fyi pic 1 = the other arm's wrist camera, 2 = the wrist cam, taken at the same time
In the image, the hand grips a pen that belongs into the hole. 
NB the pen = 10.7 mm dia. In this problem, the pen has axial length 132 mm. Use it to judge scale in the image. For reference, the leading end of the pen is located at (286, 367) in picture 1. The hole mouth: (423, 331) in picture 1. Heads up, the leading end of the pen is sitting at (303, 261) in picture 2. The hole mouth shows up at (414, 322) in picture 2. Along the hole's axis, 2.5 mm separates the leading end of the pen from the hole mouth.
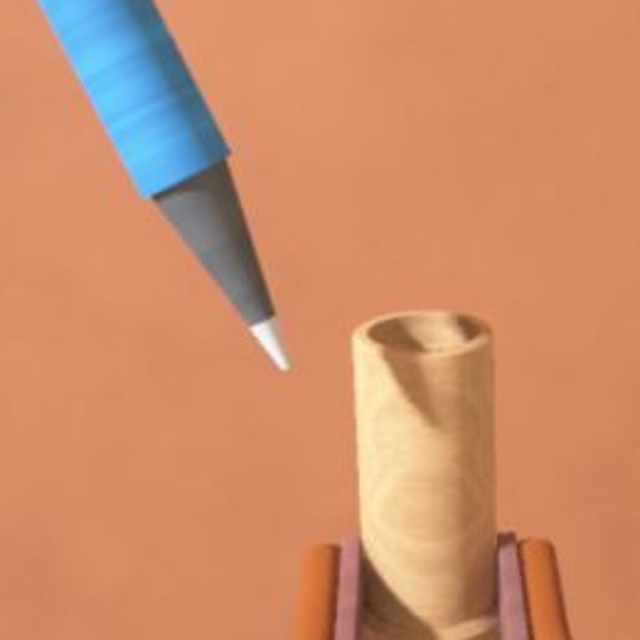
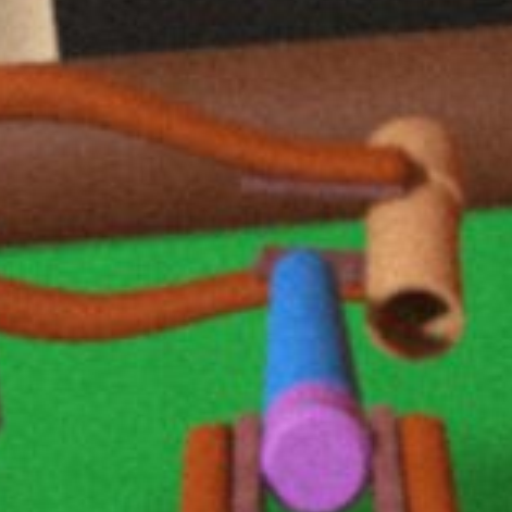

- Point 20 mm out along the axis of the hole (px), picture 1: (418, 175)
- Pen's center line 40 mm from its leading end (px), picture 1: (116, 37)
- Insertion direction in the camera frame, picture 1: [0.03, 0.96, 0.27]
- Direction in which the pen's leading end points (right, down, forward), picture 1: [0.44, 0.89, 0.16]
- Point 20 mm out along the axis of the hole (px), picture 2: (416, 391)
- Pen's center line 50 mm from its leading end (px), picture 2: (307, 311)
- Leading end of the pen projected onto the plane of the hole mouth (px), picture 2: (304, 253)
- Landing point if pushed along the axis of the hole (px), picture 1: (288, 388)
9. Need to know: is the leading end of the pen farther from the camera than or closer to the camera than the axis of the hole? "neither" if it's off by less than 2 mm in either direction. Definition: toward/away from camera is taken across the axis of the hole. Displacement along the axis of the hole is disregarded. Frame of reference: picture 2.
Closer
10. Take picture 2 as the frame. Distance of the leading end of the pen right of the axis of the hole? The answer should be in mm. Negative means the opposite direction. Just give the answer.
-20.0
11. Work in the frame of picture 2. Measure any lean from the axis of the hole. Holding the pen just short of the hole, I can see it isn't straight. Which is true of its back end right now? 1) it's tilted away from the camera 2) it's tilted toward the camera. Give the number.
2
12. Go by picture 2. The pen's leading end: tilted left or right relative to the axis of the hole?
Left
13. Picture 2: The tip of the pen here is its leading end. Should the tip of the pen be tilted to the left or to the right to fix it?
The tip should be tilted to the right.
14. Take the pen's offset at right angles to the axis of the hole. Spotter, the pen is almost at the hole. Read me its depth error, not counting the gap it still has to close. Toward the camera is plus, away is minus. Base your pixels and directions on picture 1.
+17.8 mm
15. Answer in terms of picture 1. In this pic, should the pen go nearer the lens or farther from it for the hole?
Farther
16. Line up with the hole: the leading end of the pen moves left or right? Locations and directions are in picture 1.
Right
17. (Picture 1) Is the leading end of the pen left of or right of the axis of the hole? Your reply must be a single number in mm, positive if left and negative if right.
16.2
